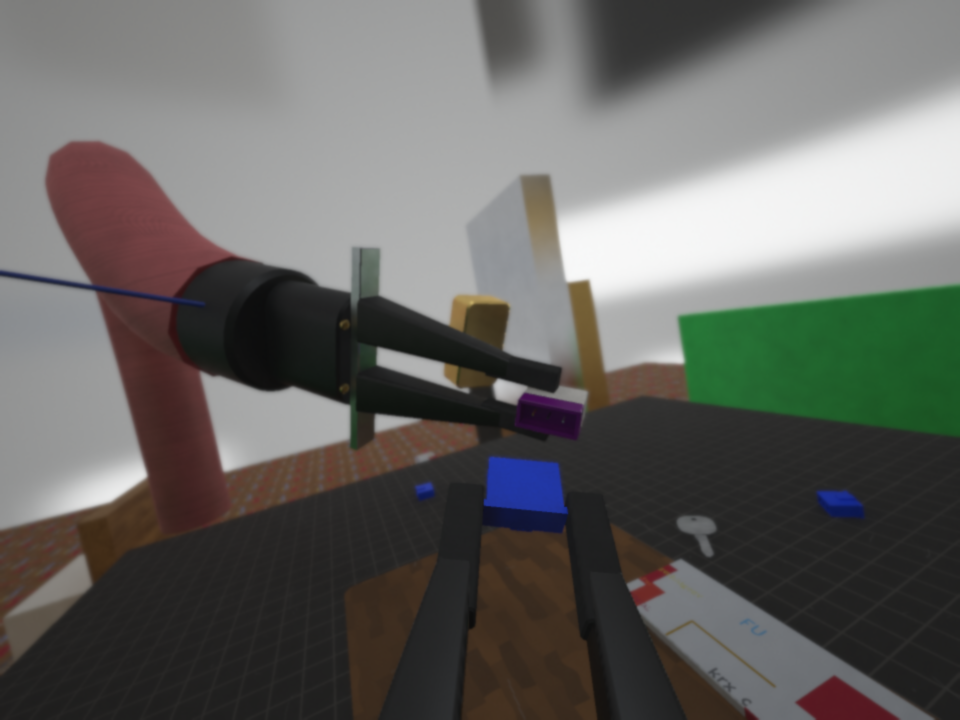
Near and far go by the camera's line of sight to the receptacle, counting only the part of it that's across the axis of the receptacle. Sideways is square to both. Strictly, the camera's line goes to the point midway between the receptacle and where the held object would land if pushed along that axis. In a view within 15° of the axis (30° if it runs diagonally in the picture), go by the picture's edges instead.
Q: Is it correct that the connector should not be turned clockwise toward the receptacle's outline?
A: Yes

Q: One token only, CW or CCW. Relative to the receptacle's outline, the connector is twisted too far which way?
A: CW

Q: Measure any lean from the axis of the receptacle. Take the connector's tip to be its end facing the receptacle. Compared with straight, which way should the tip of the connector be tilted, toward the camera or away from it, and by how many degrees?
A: Away from the camera, 10.9°

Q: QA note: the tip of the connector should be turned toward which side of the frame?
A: Right

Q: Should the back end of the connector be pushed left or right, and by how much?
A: Left, 22.3°

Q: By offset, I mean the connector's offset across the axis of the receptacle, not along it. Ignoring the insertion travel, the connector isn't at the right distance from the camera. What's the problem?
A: It's too far from the camera.
